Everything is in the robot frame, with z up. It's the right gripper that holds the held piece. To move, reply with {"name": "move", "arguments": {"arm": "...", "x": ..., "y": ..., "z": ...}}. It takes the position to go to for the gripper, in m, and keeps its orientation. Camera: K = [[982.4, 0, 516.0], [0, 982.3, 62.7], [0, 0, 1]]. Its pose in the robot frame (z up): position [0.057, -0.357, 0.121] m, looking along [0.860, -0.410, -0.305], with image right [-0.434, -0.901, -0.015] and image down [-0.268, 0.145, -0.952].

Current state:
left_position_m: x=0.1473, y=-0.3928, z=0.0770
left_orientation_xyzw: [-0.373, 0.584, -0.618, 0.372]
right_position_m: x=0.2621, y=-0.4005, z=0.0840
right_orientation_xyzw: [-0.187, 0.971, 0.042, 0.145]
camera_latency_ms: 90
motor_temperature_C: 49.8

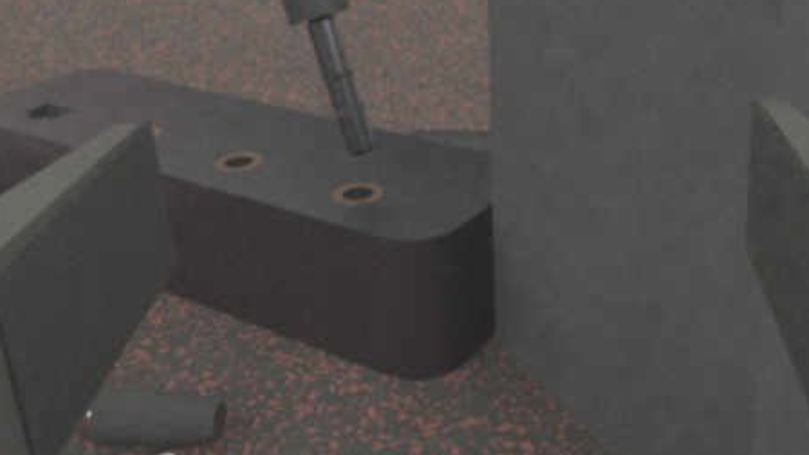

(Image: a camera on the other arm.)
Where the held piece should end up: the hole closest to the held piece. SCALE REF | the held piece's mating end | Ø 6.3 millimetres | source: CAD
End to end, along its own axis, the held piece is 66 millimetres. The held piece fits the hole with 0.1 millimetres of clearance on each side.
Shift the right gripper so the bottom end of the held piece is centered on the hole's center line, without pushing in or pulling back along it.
{"name": "move", "arguments": {"arm": "right", "x": 0.2612, "y": -0.3985, "z": 0.0840}}
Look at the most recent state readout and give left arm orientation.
[-0.373, 0.584, -0.618, 0.372]
